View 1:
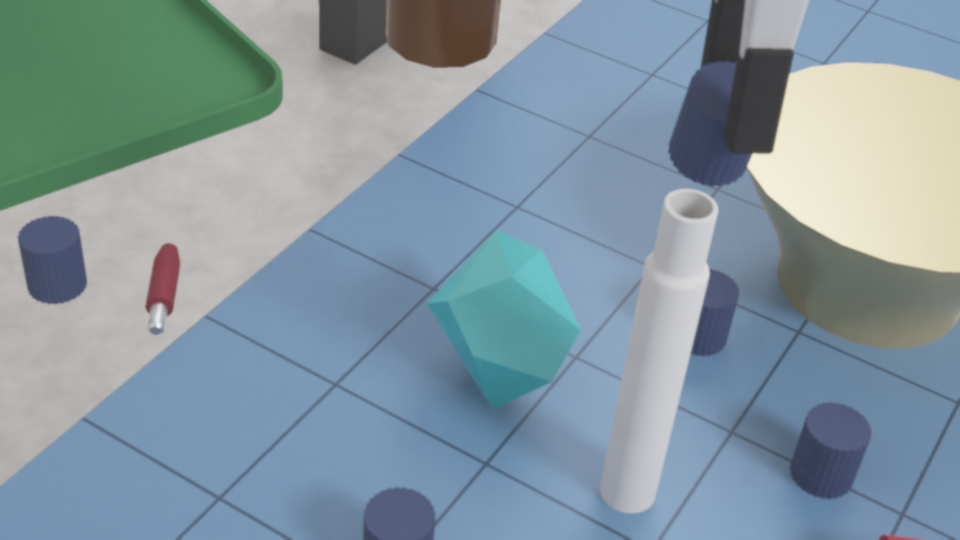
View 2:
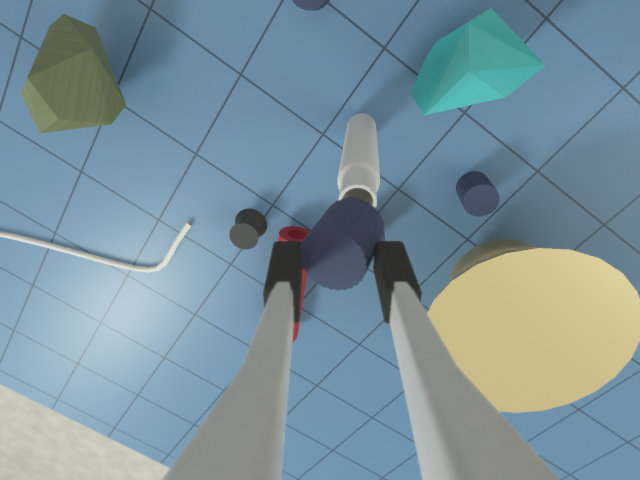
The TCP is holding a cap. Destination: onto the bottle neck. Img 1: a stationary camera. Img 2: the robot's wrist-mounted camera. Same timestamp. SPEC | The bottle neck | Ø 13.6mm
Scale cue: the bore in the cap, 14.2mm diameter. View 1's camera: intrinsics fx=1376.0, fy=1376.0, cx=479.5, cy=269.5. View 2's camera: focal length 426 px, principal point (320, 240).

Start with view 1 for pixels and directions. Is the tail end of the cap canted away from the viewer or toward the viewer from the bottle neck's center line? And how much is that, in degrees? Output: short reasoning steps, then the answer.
If it were straight, the cap would be seen about 55° from end-on
It's seen about 42° from end-on
Its tail end leans 55 - 42 = 13° toward the viewer, so its leading end points away from the viewer
Final answer: toward, 13°

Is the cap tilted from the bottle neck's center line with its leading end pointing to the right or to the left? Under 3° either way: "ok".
left

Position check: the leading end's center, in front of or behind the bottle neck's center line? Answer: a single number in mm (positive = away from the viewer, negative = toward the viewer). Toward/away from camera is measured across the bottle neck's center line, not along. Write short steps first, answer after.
View 1: leading end at (708, 154), bottle neck at (691, 205)
View 2: leading end at (353, 225), bottle neck at (357, 202)
Let g be the gap along the axis, d the offset away from view 1's camera, and s the offset to the right in view 1
s ≈ 1.3 mm
In view 1 it looks 12.8 mm out along the axis: 0.8 g + 0.6 d = 12.8
In view 2 it looks -0.8 mm across the axis (right is positive): 0.96 d - 0.29 s = -0.8
Solving: g = 16.3 mm, d = -0.4 mm
Final answer: -0.4
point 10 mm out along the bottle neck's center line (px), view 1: (698, 173)
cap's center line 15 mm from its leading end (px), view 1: (723, 113)
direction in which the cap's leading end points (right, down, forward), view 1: [-0.11, 0.57, 0.82]
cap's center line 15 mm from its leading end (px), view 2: (339, 248)
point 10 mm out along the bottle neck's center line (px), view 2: (356, 214)
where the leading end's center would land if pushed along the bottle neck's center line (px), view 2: (355, 205)
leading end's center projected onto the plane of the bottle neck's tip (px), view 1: (696, 207)

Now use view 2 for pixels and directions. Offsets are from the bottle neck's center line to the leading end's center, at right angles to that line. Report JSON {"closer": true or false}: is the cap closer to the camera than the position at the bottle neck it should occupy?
{"closer": false}

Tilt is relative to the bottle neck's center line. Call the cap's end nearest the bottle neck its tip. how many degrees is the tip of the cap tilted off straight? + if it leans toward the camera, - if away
+2°
